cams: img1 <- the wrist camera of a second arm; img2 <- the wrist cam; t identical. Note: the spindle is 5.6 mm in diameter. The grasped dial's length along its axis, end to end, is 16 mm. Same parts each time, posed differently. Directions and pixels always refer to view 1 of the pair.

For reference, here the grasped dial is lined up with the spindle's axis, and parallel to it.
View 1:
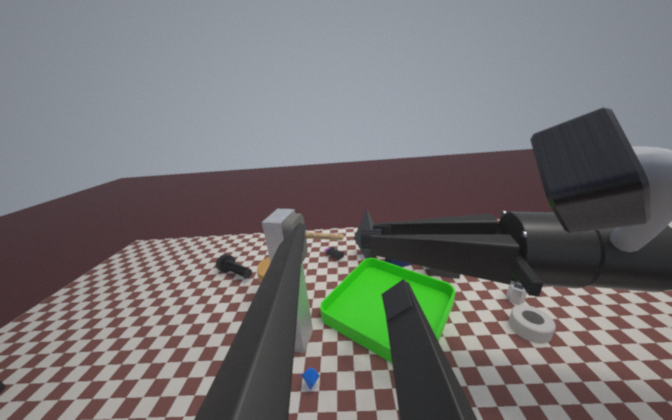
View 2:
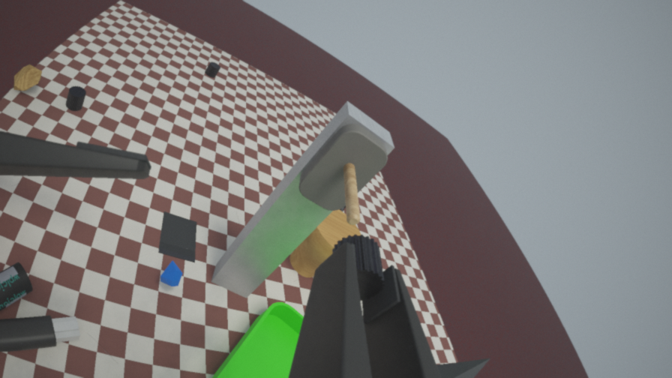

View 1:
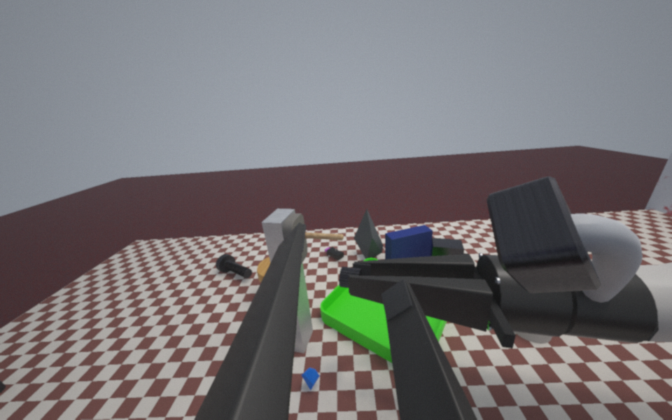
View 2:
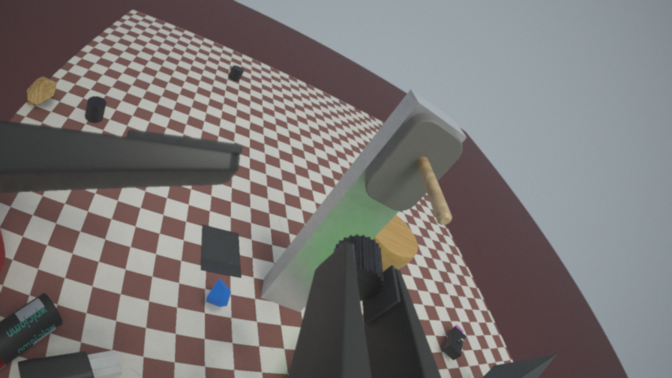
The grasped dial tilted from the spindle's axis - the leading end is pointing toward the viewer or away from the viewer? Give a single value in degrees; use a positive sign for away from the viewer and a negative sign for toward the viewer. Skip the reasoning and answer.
2

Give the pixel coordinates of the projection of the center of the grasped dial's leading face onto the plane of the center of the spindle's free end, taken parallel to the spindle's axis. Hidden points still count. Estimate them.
(340, 276)

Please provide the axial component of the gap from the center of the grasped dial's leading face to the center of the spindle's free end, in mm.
1 mm

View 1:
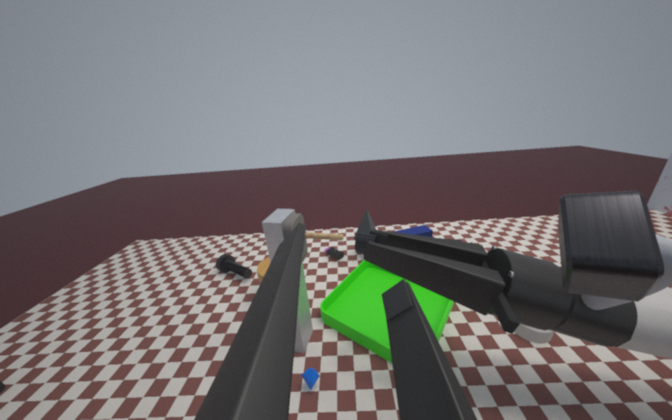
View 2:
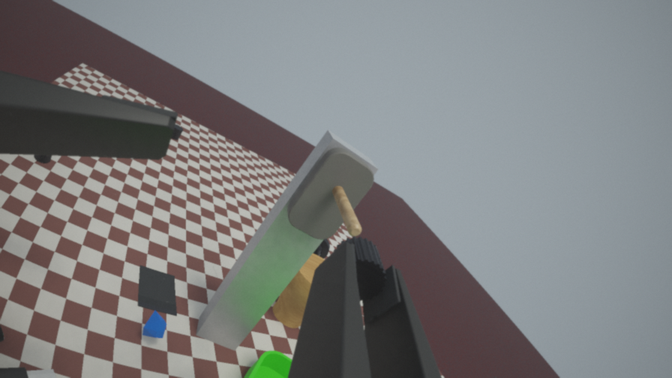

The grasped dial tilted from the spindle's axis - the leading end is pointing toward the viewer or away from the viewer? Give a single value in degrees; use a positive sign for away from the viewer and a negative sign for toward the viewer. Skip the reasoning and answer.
7

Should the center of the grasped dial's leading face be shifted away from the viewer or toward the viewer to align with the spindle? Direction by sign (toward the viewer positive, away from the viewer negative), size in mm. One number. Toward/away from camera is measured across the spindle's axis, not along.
2

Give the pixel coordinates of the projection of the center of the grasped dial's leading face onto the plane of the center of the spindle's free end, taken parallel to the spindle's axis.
(343, 241)

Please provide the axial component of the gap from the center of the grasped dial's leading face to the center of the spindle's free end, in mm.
13 mm

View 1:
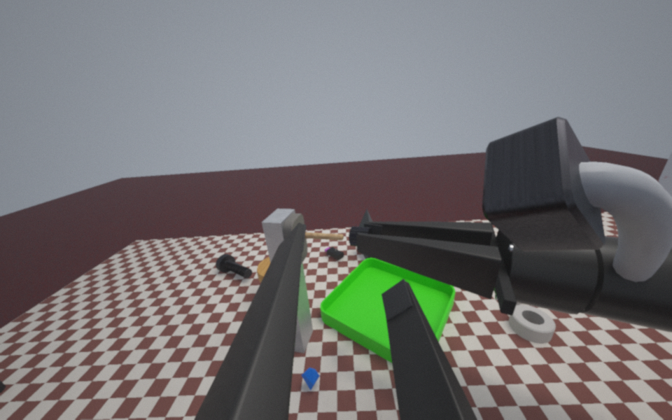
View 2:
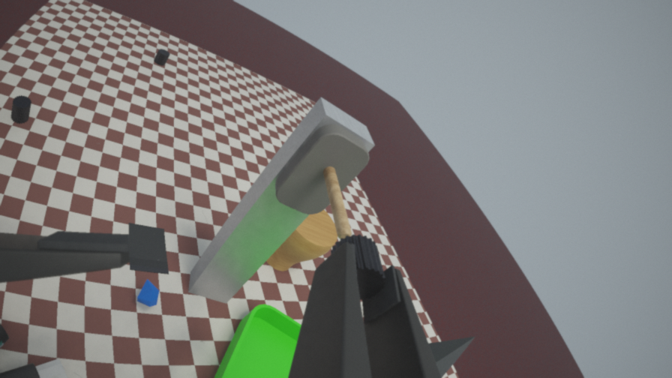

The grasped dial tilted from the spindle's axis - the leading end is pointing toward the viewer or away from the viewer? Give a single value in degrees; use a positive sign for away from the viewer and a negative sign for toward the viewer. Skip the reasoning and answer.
9

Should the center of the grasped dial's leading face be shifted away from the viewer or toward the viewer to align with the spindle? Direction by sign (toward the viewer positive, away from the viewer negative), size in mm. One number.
1

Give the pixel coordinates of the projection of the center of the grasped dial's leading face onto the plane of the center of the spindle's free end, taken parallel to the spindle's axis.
(343, 235)

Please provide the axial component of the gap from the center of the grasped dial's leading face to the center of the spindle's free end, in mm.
7 mm

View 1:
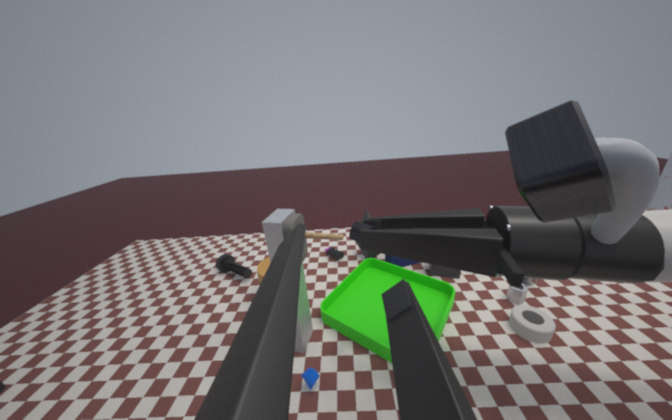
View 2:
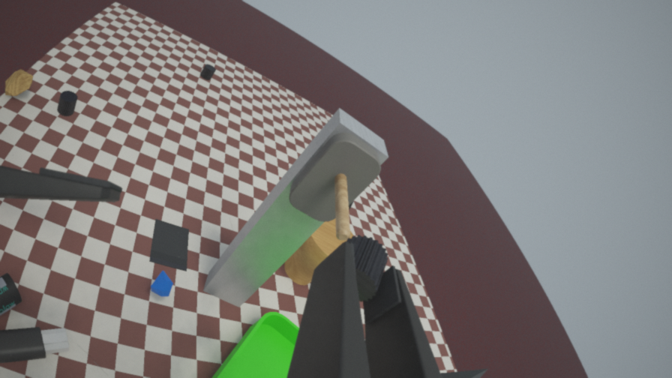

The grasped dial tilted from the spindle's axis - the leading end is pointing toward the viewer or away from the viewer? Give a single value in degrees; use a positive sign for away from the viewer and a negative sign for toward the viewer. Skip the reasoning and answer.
11

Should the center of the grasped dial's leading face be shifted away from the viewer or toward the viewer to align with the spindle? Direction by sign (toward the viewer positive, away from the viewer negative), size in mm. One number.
3

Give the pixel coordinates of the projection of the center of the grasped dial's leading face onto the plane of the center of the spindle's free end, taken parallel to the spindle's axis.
(344, 229)

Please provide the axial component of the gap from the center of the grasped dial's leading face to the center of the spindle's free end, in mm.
8 mm
